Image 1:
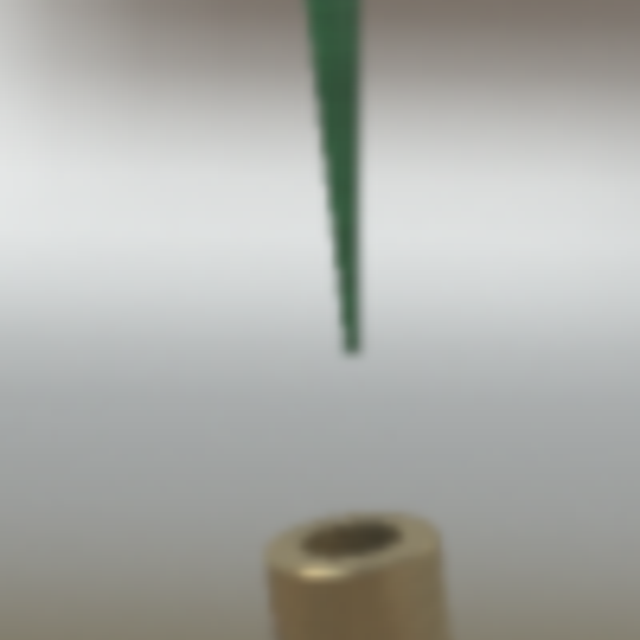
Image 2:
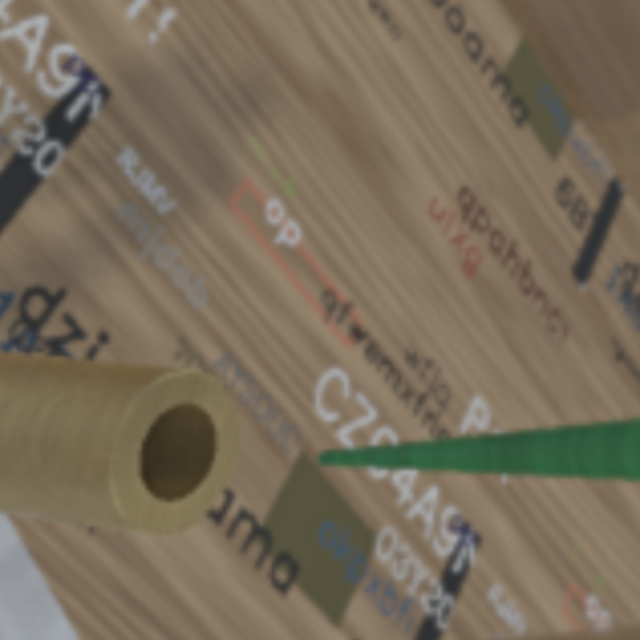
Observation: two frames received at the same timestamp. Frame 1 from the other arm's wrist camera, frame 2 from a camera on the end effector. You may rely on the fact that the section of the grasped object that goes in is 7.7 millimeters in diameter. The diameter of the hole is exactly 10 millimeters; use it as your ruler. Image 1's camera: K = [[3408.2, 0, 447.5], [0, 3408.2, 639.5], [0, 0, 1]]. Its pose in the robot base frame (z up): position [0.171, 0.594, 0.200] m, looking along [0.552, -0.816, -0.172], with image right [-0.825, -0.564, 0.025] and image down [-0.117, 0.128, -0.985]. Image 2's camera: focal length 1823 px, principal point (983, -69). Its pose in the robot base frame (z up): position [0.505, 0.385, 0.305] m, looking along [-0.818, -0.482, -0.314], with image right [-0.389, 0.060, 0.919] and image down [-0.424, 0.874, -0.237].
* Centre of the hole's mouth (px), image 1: (351, 540)
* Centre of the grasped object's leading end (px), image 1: (352, 354)
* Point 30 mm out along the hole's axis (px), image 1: (314, 231)
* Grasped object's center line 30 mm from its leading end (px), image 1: (334, 27)
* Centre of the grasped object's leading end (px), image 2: (323, 458)
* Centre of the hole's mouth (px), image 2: (178, 452)
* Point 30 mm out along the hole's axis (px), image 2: (399, 478)
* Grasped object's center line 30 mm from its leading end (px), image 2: (567, 451)
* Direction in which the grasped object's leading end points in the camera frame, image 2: [-0.92, 0.13, 0.37]
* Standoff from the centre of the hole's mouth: 18.0 mm
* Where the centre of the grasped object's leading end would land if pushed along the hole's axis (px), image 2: (194, 443)
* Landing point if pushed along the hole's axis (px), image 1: (374, 537)
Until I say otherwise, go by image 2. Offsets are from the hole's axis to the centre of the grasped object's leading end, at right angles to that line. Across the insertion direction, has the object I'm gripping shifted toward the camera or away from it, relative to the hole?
It has shifted away from the camera.
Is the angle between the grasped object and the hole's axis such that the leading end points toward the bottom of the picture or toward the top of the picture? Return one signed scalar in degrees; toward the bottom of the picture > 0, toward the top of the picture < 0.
6
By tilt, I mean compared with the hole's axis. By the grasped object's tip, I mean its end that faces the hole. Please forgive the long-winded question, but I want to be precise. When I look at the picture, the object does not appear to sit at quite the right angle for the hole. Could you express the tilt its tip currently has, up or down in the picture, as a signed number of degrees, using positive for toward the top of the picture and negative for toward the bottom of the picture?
-6°
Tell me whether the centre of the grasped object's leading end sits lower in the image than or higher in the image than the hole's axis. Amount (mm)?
Higher, 1.1 mm
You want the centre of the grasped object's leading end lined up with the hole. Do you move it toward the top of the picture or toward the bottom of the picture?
Down
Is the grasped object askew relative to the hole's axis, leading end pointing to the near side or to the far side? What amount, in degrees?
0°
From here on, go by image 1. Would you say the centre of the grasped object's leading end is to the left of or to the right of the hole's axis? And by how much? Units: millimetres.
Right, 2.1 mm
